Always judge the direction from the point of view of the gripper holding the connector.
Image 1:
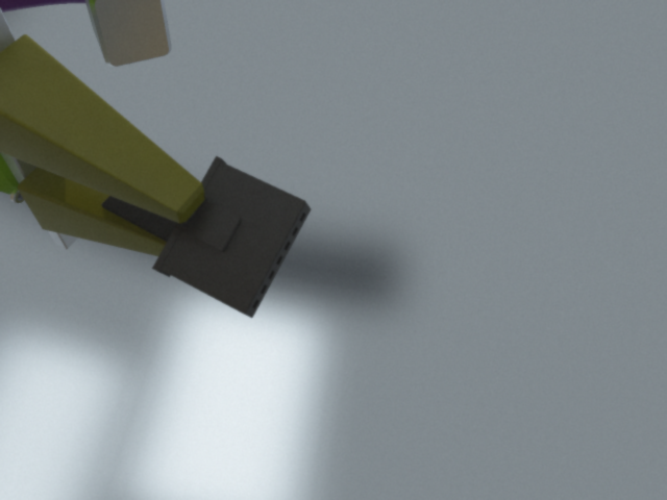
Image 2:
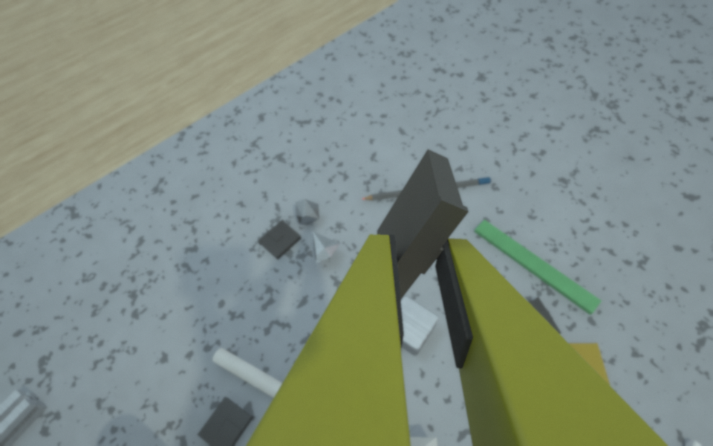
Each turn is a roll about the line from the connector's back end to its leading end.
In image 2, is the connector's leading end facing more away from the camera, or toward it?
Away
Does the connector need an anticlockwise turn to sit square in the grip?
Yes
